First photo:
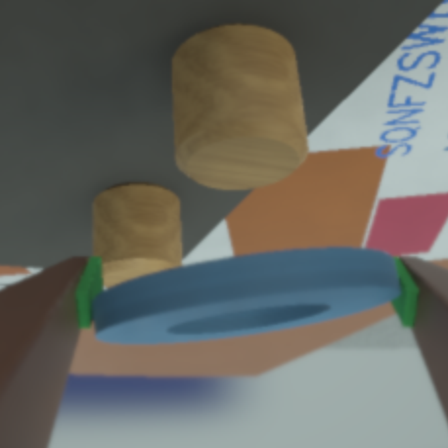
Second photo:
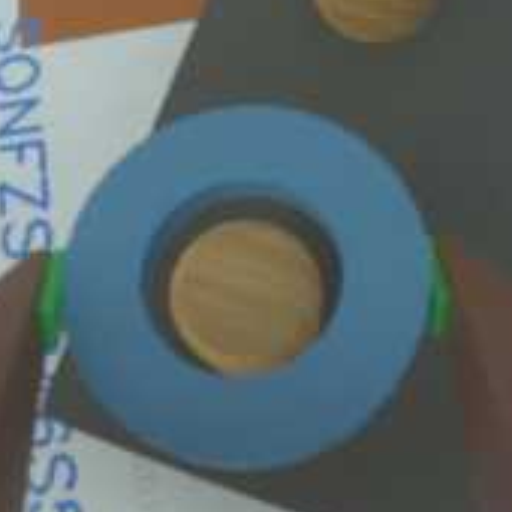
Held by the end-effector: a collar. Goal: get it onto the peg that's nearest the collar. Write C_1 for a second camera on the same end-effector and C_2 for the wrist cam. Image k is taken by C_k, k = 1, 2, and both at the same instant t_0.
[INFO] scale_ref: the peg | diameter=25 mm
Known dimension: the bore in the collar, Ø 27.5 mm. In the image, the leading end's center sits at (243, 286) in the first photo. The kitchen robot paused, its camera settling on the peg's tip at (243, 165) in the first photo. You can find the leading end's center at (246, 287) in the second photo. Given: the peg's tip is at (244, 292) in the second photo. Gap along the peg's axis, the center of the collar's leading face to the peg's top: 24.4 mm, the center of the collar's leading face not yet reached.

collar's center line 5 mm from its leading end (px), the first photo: (248, 316)
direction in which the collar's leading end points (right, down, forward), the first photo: [-0.13, -0.95, 0.27]
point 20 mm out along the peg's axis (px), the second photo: (234, 269)
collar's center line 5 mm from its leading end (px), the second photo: (241, 277)
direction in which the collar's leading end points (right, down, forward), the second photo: [0.12, 0.35, 0.93]
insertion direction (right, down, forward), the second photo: [0.05, 0.23, 0.97]
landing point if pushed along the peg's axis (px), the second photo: (257, 313)
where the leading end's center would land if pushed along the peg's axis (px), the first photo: (233, 157)
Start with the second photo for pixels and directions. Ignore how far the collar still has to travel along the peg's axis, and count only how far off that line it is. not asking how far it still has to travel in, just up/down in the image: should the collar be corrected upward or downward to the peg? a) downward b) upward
b
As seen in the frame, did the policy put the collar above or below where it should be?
Below
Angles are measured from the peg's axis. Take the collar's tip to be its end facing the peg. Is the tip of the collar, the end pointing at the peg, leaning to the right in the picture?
Yes
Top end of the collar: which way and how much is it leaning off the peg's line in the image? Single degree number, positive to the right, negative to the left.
-4°
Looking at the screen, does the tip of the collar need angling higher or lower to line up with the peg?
Higher
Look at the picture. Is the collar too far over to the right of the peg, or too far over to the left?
right
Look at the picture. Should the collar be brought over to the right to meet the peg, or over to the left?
left
